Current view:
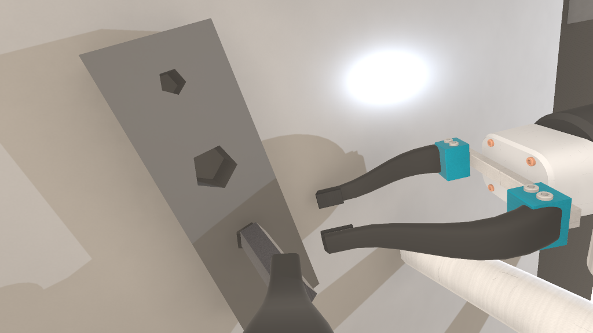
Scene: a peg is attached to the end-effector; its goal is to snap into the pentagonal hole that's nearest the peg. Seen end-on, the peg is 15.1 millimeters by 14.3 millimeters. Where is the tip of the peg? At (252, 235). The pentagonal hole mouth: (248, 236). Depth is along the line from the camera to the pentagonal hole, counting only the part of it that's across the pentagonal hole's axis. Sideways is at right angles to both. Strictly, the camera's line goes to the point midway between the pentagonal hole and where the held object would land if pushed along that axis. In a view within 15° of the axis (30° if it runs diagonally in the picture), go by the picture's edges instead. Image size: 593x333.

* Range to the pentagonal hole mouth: 16.3 cm
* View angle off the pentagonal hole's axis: 32°
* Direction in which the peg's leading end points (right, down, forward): [-0.51, -0.34, 0.79]
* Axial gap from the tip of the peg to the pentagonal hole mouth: 0.0043 m
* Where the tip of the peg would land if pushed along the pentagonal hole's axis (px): (249, 232)
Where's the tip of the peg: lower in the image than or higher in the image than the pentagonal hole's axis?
Higher
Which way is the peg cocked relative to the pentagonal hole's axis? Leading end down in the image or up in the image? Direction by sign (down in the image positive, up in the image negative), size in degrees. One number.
-7
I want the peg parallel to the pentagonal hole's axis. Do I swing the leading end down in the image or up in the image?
Down
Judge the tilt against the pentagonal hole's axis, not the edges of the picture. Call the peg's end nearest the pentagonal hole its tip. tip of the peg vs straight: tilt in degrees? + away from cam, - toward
-7°
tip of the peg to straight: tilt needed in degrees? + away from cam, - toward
+7°
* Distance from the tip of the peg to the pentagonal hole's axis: 0.0024 m
